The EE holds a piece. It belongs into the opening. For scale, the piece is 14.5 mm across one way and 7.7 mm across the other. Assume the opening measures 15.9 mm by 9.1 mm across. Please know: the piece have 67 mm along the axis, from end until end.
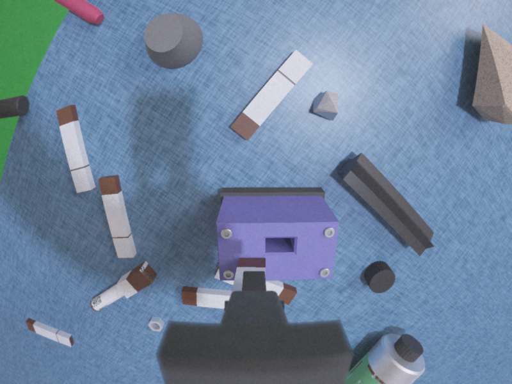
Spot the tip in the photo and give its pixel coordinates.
(252, 264)

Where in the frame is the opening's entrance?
(280, 246)

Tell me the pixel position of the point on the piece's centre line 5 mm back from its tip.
(251, 267)

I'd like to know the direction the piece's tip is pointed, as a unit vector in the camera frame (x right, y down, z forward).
[0.03, -0.17, 0.99]

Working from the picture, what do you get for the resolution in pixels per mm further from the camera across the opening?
1.6

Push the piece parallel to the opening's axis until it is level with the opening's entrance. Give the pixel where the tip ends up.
(252, 263)

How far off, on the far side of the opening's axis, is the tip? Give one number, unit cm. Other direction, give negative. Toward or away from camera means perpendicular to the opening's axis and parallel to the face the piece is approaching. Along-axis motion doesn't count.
0.93

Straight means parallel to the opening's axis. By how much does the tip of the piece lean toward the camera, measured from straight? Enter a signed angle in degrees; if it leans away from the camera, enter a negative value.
-8°

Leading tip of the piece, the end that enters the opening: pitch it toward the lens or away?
Toward the lens
